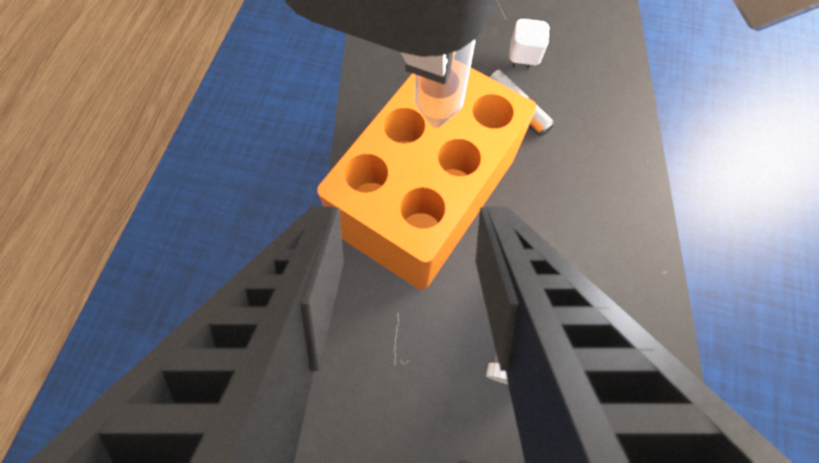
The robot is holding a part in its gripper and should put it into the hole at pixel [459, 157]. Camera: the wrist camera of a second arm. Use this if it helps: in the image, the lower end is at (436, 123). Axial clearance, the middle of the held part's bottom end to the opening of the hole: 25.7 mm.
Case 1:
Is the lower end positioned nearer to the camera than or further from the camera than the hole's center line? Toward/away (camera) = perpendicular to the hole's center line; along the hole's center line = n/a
Further
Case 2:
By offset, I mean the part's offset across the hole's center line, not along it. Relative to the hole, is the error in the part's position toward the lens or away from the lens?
Away from the lens
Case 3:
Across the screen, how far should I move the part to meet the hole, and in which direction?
17.5 mm to the right
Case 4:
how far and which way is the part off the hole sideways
17.5 mm left
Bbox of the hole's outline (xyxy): [437, 138, 481, 176]
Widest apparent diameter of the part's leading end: 11 px
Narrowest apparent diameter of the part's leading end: 9 px
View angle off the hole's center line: 31 degrees
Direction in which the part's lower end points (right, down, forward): [-0.01, 0.36, 0.93]
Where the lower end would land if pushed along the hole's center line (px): (433, 146)
